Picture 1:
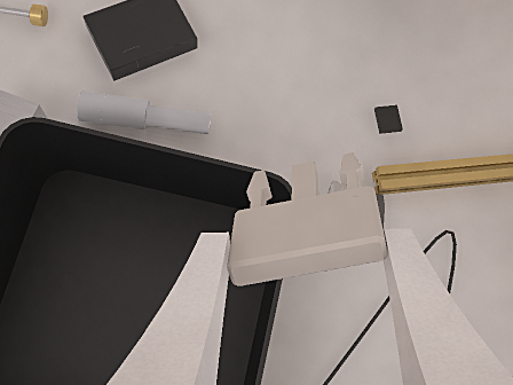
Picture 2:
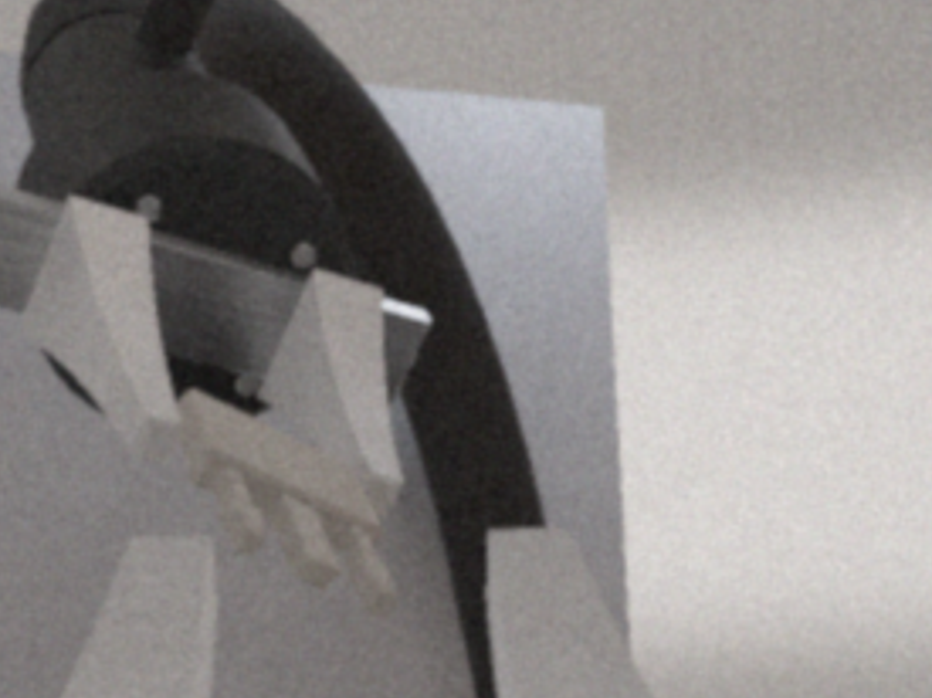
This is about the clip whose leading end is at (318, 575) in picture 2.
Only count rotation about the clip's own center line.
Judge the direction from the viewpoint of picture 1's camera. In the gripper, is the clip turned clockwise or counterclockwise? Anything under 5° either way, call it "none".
Counterclockwise

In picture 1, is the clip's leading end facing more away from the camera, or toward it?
Away
